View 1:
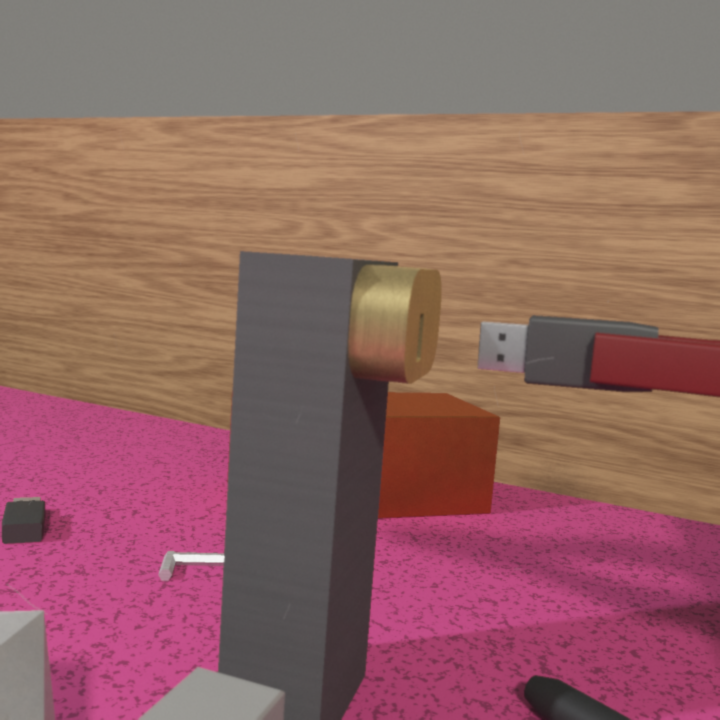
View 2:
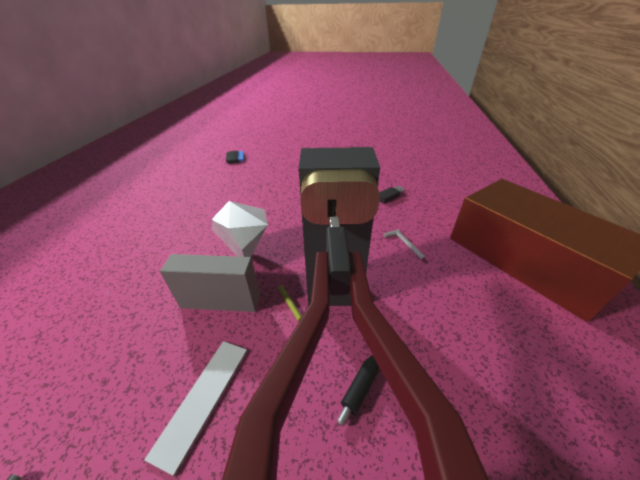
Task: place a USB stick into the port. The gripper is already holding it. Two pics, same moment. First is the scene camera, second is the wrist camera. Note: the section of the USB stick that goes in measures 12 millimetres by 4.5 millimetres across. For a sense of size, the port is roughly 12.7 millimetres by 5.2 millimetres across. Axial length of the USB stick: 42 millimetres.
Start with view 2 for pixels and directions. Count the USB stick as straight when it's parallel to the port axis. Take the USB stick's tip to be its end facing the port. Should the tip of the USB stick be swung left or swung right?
It should be swung right.
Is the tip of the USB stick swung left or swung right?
It's swung left.
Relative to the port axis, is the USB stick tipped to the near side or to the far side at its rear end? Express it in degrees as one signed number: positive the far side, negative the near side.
-1
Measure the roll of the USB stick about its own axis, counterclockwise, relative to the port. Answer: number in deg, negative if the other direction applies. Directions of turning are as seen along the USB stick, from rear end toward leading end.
-1
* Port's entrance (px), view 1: [420, 337]
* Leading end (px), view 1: [479, 345]
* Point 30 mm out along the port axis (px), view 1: [537, 349]
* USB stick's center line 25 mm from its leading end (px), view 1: [580, 352]
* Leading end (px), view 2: [333, 225]
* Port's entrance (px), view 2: [331, 208]
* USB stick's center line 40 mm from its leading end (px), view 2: [339, 279]
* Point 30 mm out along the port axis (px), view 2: [333, 242]
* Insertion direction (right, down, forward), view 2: [0.00, -0.65, 0.76]
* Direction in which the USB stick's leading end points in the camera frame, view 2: [-0.03, -0.63, 0.77]
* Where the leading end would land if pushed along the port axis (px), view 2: [332, 209]
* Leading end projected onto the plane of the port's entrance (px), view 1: [420, 339]
